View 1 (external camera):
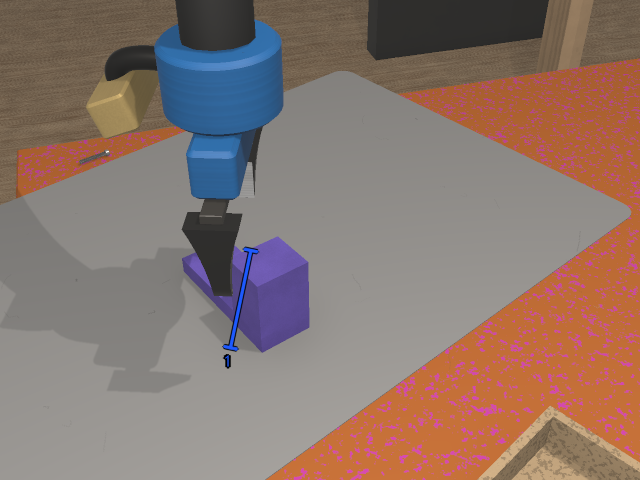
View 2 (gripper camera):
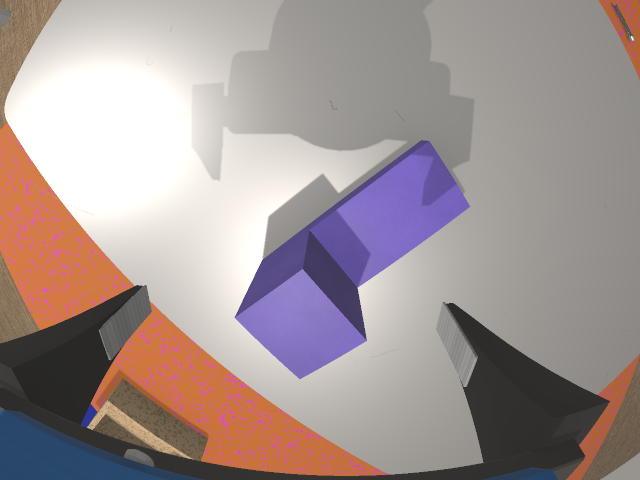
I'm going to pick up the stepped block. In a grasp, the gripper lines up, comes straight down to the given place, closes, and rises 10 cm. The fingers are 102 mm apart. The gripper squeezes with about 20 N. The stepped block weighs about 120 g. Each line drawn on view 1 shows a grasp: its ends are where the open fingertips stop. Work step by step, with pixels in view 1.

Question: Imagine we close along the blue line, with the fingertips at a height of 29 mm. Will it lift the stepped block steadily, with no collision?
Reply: Open fingertips: (230, 347) and (250, 250)
Way in: clear.
The fingers overlap it by 32 mm from their tips.
They meet a corner or a slope.
That's too steep for friction to hold.
Answer: No.
